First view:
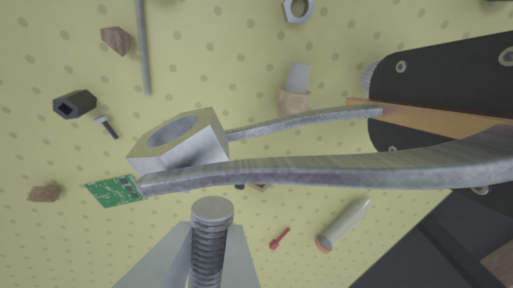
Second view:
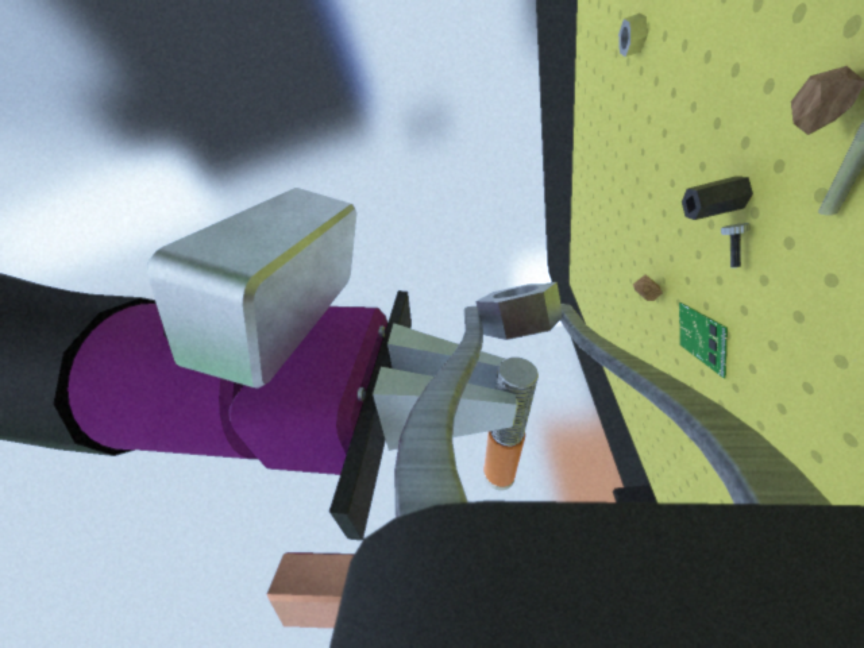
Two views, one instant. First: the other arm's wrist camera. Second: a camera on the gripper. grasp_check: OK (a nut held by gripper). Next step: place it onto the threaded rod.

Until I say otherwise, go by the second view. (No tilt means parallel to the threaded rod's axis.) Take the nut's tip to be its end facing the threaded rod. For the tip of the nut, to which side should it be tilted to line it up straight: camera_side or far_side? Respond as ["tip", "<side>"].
["tip", "far_side"]
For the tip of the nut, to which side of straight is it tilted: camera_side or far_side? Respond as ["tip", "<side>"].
["tip", "camera_side"]
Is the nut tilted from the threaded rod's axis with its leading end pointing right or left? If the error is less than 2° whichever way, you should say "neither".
Right
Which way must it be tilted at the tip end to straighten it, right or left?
left
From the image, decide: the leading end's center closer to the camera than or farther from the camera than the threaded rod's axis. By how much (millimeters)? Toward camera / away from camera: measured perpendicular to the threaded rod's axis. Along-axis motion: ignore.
Farther, 7.3 mm
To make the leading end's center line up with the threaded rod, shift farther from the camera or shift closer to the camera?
Closer
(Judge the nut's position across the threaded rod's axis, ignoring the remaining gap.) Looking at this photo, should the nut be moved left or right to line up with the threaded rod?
It should be moved right.
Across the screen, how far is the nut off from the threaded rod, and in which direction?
1.2 mm to the left
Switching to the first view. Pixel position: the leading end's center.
[194, 162]
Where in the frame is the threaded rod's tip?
[213, 206]
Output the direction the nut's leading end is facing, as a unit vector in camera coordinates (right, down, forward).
[0.33, 0.79, 0.51]
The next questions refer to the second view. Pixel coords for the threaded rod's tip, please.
[518, 370]
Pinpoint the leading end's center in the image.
[522, 327]
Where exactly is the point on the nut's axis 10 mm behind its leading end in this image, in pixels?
[517, 301]
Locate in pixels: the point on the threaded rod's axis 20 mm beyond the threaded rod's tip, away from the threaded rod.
[525, 332]
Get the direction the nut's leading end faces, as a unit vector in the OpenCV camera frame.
[0.25, 0.95, 0.20]
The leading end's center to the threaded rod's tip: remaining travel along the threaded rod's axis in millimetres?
16.2 mm
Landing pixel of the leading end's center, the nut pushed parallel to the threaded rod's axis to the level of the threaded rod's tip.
[517, 356]
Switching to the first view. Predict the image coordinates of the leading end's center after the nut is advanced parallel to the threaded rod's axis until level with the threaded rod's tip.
[192, 204]
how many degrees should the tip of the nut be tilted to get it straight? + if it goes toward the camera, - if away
+12°
